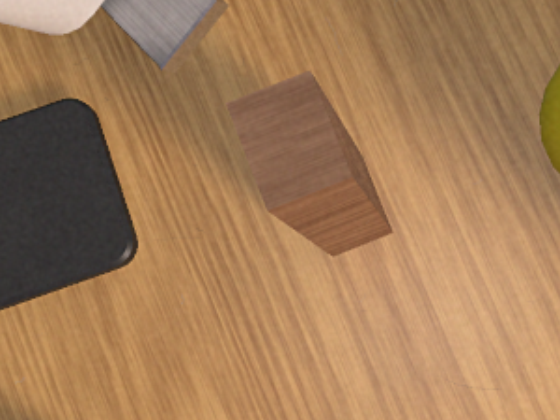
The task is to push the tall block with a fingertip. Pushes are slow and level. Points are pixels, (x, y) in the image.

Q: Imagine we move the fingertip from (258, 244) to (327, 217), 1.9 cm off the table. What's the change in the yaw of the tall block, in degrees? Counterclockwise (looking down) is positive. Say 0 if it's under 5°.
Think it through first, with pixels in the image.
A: In the image, it goes mostly right.
The center of mass is at (323, 178). Projected to the push's height, it's at (339, 197).
The push's line passes below the center of mass.
Pushing right, below the center of mass, turns it counterclockwise.
Answer: 19
